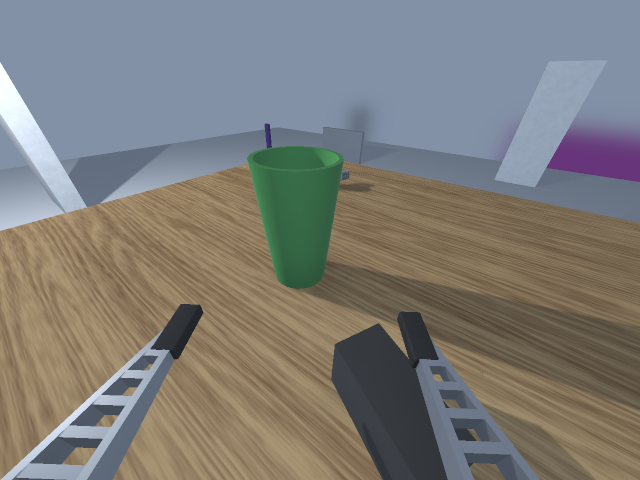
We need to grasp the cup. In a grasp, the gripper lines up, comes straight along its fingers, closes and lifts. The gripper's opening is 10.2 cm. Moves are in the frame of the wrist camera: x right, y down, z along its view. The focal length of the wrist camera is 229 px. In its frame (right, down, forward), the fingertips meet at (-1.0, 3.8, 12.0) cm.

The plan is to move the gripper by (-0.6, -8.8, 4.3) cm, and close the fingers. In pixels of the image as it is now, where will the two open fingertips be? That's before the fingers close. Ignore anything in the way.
(225, 167) and (369, 171)

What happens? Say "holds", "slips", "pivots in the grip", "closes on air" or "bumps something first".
holds
